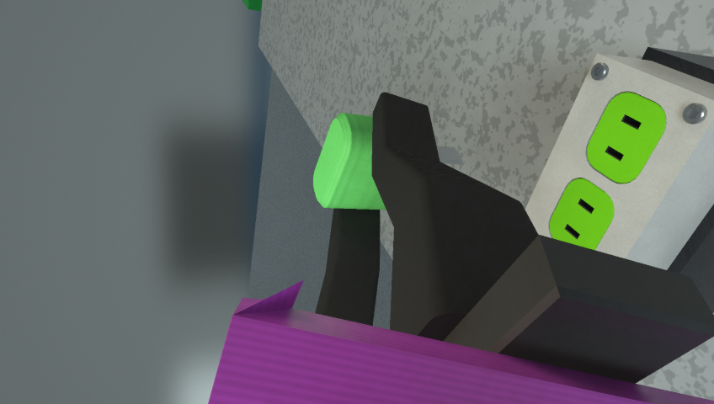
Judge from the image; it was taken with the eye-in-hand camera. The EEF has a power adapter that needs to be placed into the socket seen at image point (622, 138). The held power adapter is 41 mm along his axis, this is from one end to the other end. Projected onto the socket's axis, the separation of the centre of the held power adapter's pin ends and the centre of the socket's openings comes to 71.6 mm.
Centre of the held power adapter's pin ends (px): (449, 171)
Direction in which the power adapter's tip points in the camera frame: [0.91, 0.04, 0.41]
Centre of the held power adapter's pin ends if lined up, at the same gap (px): (461, 132)

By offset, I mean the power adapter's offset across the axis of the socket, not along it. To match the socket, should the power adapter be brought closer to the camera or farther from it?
Closer

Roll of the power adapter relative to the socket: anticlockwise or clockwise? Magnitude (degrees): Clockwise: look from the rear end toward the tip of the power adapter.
14 degrees clockwise

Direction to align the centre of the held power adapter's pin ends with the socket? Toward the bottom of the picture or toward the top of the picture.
Up

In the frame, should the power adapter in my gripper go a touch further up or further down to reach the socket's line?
up

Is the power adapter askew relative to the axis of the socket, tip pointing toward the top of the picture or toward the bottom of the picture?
Down

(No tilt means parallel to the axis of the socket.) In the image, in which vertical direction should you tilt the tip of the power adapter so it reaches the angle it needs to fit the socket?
Up
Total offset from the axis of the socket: 13 mm
